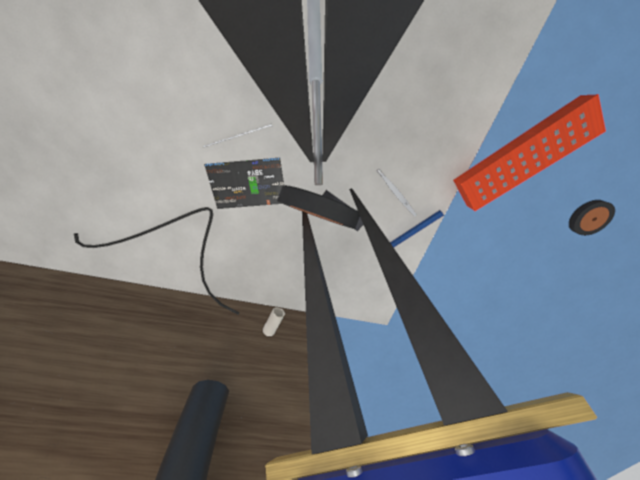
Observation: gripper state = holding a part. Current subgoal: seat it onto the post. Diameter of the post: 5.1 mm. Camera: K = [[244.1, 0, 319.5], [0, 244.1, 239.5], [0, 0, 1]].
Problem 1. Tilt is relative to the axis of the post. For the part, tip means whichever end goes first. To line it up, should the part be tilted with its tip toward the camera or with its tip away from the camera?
Tilt it 5° with its tip away from the camera.

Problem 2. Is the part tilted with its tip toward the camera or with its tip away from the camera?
It's tilted 5° with its tip toward the camera.

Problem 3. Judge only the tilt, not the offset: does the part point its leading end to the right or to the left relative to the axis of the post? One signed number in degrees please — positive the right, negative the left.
21

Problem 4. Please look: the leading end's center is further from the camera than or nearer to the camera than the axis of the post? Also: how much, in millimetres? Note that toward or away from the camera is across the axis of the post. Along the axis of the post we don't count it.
Nearer, 1.9 mm

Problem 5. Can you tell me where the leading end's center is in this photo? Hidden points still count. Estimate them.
[321, 200]

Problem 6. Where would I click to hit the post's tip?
[318, 184]

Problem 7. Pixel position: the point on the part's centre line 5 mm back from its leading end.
[318, 208]

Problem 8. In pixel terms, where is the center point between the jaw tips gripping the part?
[327, 201]

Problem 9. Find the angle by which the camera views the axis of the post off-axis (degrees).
75°

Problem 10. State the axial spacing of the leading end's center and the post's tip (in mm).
9.4 mm

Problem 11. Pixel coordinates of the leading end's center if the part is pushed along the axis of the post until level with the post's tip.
[321, 183]
